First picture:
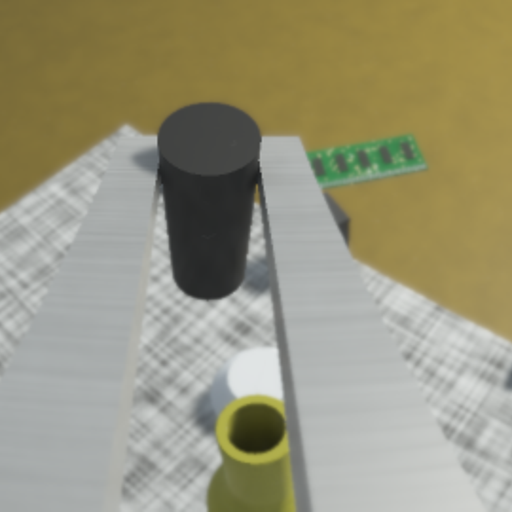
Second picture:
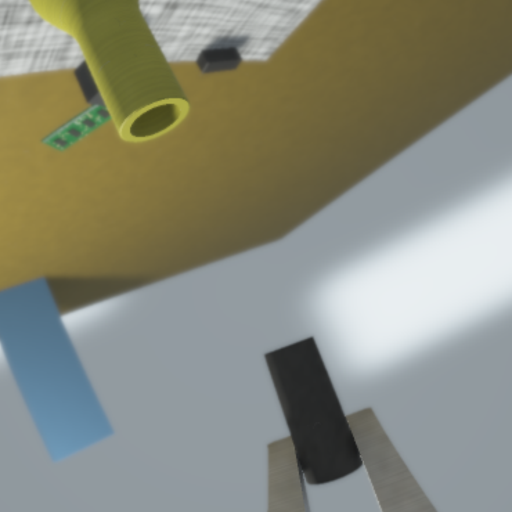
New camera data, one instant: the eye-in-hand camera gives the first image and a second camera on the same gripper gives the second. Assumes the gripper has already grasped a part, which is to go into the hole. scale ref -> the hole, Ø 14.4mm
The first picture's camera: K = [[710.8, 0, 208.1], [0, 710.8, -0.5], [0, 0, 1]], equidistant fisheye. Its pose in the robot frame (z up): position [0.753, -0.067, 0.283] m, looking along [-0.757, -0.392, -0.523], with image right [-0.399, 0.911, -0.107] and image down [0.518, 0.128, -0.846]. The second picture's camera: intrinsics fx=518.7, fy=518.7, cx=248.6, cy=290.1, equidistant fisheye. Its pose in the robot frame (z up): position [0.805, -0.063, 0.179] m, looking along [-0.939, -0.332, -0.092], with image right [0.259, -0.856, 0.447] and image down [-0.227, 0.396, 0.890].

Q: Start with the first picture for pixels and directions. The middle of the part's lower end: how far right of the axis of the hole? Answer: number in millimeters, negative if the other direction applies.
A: -4.1

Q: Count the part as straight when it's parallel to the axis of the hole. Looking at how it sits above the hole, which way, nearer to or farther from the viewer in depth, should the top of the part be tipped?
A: Away from the viewer

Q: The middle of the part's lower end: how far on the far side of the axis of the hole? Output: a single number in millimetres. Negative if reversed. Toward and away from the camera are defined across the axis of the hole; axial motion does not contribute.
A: 2.1

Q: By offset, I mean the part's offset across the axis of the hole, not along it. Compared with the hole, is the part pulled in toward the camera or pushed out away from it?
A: Pushed out

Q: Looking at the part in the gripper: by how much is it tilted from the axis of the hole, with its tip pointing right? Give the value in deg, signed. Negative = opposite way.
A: -6.0

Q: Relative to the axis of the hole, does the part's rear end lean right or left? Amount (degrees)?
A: 6.0° right
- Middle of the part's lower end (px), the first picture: (208, 270)
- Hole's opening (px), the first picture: (255, 428)
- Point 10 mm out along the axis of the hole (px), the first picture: (253, 411)
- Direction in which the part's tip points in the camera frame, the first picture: [0.00, 0.83, 0.56]
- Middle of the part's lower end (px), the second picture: (288, 345)
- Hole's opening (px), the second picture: (155, 120)
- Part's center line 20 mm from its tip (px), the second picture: (317, 423)
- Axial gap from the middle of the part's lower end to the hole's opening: 65.5 mm
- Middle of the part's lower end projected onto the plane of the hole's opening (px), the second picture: (171, 115)
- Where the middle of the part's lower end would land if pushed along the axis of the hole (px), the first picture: (237, 423)
